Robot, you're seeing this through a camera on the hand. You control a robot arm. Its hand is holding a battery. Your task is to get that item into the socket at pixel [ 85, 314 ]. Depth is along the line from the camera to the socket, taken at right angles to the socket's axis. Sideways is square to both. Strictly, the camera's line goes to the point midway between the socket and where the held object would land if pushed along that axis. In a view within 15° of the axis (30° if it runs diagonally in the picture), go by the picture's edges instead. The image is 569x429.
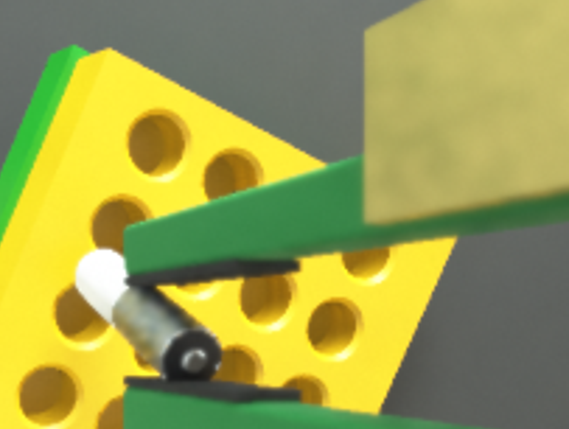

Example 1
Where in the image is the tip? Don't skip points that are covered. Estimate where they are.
(100, 275)
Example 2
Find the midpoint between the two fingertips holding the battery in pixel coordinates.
(150, 331)
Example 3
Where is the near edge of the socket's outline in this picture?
(59, 304)
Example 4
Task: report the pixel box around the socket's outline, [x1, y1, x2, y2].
[56, 284, 114, 344]
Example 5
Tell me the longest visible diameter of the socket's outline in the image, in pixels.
61
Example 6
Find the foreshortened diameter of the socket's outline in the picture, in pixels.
57
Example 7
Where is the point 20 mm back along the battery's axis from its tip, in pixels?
(136, 308)
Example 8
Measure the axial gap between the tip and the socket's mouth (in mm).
8.4
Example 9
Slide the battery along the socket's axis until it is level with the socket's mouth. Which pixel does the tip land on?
(86, 270)
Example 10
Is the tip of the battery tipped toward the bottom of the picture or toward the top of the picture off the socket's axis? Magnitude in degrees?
10 degrees up
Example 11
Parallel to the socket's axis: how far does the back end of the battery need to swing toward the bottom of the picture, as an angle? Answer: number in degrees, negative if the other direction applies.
-10
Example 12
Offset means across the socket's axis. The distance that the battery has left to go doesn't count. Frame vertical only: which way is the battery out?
Toward the top
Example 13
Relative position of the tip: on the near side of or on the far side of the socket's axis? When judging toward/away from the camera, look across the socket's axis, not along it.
Near side
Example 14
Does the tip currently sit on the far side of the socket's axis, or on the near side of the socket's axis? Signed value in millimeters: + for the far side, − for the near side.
-3.5
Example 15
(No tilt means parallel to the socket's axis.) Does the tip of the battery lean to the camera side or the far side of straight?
It leans to the camera side, by 4°.
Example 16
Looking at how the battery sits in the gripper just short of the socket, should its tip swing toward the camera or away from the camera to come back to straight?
Its tip should swing 4° away from the camera.
